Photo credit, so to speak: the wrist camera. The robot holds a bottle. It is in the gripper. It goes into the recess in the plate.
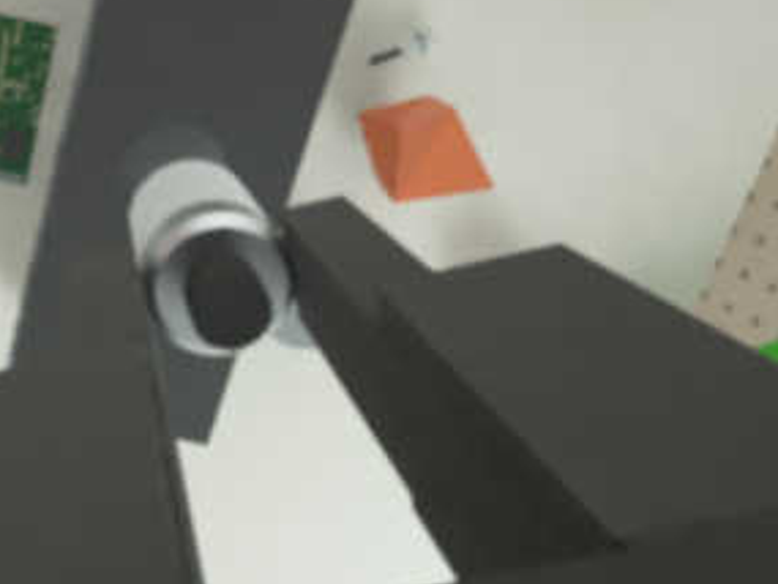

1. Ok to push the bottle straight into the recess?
Yes. It's lined up and straight, so push it straight in.
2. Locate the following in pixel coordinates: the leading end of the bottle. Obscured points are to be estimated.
(186, 209)
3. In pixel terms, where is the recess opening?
(174, 178)
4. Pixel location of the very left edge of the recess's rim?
(120, 178)
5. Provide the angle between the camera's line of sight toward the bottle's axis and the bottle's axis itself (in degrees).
16 degrees
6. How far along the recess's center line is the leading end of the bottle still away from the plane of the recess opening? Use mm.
Hard to tell when looking along the axis: about 17 to 43 mm. A side view would help.
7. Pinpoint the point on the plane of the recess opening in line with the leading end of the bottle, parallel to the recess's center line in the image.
(172, 178)
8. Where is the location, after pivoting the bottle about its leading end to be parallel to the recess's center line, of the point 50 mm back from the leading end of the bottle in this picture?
(216, 277)
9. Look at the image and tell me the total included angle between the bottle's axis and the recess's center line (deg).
0 degrees
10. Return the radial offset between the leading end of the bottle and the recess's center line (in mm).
1 mm
